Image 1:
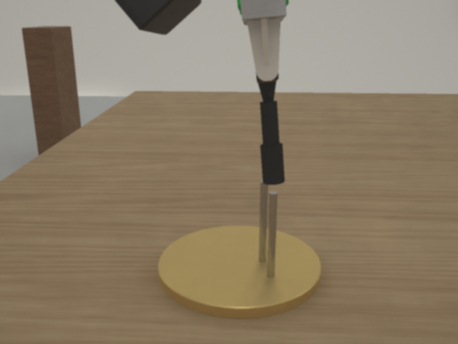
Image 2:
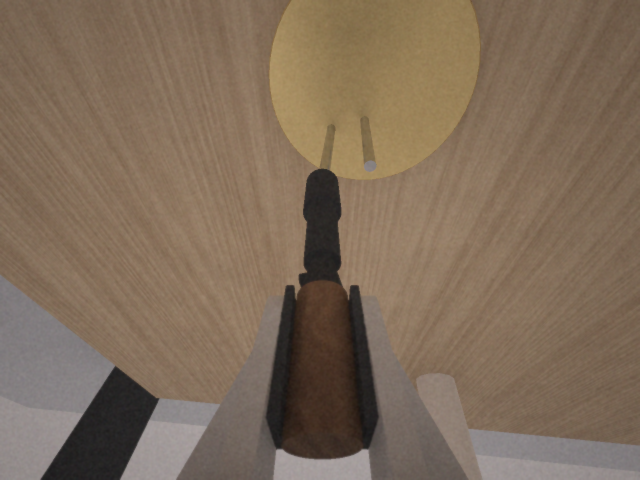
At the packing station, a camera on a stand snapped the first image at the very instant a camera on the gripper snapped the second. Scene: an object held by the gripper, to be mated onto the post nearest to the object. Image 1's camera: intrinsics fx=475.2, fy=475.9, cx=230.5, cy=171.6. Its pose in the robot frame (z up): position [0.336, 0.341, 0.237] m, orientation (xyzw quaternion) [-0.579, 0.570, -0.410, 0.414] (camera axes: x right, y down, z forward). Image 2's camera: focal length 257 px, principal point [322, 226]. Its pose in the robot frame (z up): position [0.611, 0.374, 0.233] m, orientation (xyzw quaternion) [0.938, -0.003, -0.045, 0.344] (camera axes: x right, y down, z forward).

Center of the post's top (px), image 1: [273, 192]
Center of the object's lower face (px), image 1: [273, 182]
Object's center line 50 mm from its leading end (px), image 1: [268, 97]
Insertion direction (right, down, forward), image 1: [0.00, 0.95, 0.32]
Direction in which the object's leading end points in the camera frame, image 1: [0.09, 0.97, 0.24]
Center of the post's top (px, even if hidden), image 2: [323, 175]
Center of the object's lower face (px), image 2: [322, 183]
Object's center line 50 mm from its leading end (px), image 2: [322, 270]
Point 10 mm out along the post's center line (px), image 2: [321, 187]
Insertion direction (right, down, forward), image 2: [0.08, -0.65, 0.76]
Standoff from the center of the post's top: 6.8 mm
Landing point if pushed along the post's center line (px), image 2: [323, 175]
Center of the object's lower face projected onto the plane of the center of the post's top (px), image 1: [273, 192]
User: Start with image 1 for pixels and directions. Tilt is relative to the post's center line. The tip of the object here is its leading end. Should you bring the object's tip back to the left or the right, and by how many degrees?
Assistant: The left, 6°
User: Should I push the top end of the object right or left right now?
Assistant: Right
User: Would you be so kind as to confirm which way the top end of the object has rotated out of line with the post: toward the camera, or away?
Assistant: Away
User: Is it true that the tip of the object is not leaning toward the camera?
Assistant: No
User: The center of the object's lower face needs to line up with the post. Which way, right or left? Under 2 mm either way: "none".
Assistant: none
